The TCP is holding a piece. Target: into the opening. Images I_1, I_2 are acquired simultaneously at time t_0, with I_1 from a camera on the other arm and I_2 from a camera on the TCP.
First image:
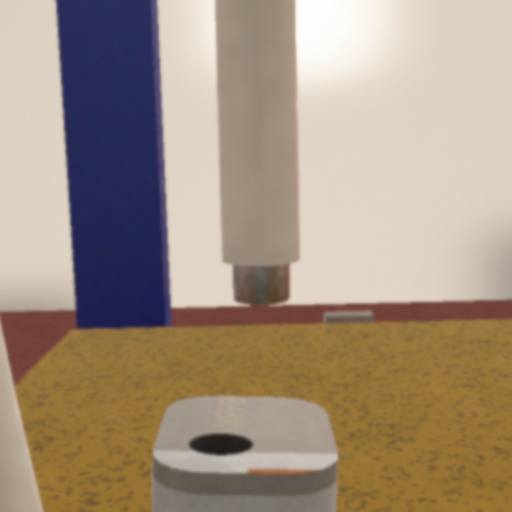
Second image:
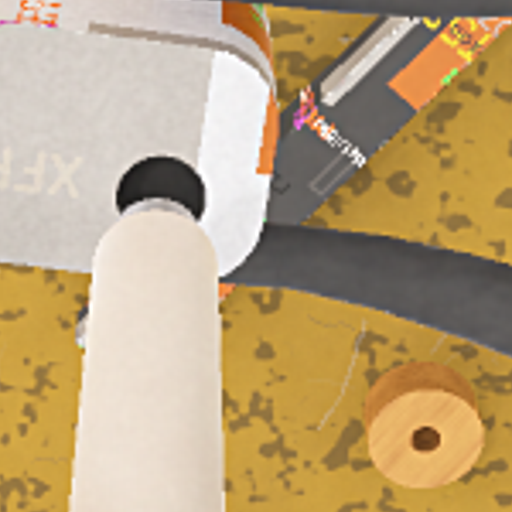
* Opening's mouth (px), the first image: (221, 444)
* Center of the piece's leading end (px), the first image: (261, 299)
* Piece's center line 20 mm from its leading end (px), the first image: (258, 137)
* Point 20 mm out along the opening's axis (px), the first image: (224, 289)
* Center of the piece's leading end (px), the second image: (156, 236)
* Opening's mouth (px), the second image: (161, 198)
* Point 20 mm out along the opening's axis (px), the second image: (156, 296)
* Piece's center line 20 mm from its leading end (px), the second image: (152, 366)
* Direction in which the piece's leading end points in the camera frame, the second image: [-0.03, -0.38, 0.92]
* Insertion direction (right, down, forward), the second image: [-0.03, -0.34, 0.94]
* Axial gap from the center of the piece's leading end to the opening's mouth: 18.7 mm
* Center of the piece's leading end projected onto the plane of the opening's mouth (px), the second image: (161, 149)
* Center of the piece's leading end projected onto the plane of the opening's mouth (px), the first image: (257, 442)
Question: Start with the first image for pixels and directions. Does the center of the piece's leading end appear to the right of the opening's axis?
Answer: Yes
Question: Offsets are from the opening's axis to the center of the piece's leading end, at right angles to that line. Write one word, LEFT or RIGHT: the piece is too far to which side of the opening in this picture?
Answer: RIGHT
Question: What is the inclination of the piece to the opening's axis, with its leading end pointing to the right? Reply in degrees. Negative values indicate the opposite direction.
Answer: 3
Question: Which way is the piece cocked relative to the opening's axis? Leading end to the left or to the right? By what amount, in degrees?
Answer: Right, 3°
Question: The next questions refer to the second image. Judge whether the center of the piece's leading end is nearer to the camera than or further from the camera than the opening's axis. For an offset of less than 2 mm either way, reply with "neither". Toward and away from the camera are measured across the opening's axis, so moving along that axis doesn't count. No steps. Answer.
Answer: Nearer
